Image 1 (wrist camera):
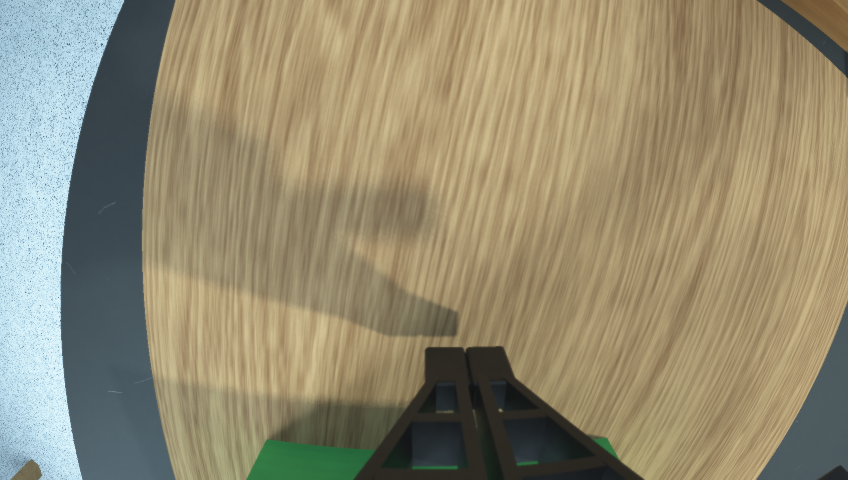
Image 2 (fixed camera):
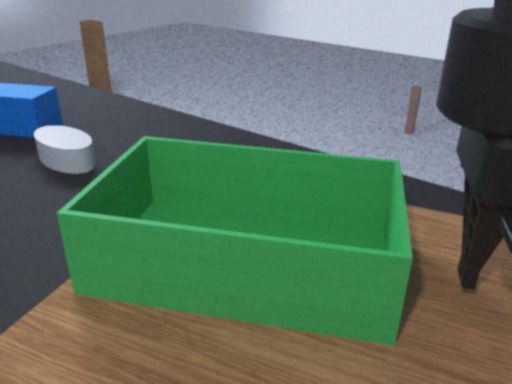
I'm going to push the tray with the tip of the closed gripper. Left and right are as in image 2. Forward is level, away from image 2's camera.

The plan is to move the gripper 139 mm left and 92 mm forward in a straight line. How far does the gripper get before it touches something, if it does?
About 39 mm
